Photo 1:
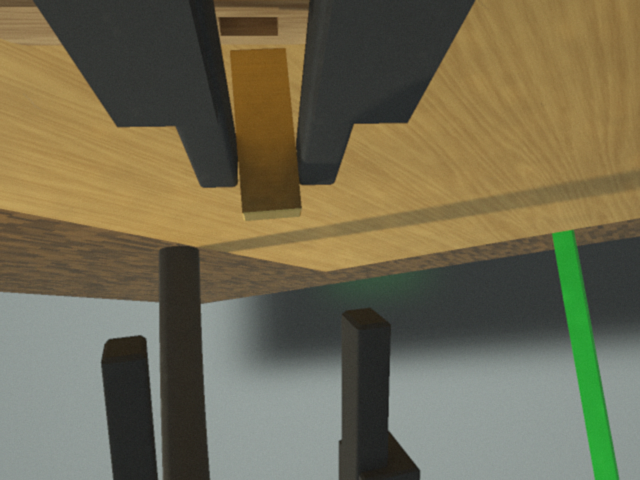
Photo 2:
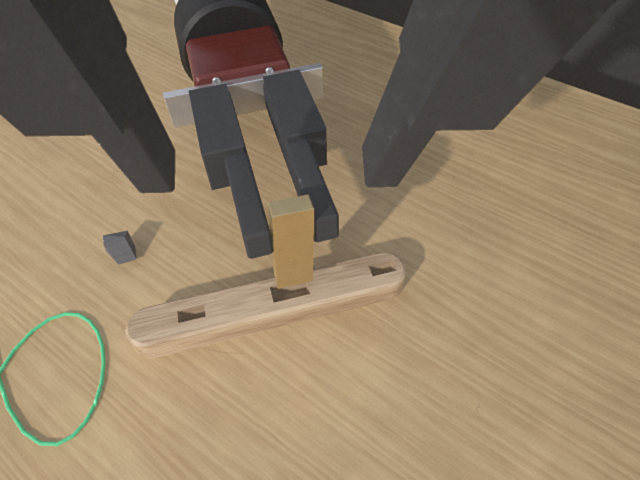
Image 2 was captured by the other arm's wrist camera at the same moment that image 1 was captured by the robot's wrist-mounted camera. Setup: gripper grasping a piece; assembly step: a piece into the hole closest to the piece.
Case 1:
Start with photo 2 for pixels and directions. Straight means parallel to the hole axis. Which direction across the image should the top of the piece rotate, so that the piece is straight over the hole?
Left
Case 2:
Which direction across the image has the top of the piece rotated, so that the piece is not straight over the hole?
Right
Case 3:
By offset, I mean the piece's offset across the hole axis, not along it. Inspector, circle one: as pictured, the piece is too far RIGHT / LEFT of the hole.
Right
